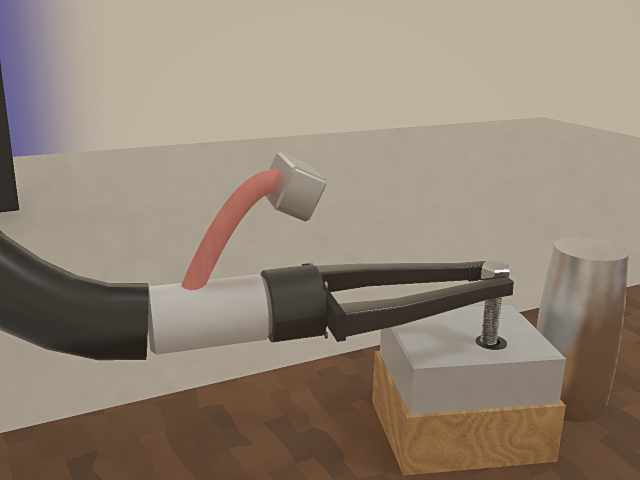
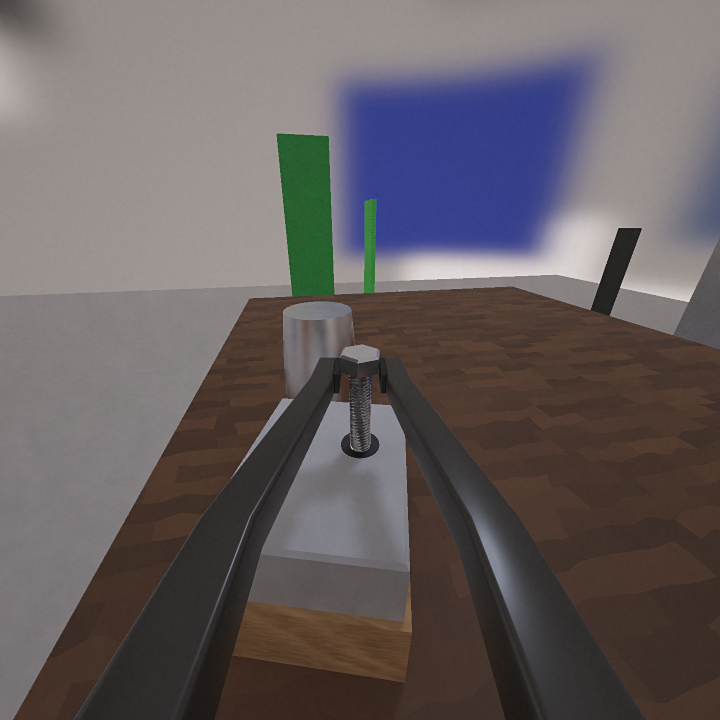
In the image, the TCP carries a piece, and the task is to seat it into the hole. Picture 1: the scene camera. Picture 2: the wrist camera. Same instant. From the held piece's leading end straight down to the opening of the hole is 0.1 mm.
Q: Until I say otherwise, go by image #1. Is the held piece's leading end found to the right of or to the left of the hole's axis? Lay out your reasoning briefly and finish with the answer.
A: Lower end at (488, 341), hole at (491, 341)
Gap along the axis ≈ 0.1 mm
Pushed straight in, it lands at (488, 341)
Its miss has a component of 2.6 px left
Scale that way ≈ 1.43 px/mm
Offset = 2.6 / 1.43 = 1.8 mm
=> left
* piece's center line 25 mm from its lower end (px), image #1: (492, 309)
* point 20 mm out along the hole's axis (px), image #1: (494, 316)
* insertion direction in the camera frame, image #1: [-0.02, 0.94, 0.33]
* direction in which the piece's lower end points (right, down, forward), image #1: [-0.02, 0.94, 0.33]
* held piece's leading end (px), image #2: (360, 445)
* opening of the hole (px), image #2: (360, 443)
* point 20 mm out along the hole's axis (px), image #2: (360, 414)
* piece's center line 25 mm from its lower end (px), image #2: (360, 409)
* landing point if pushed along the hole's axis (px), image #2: (360, 445)
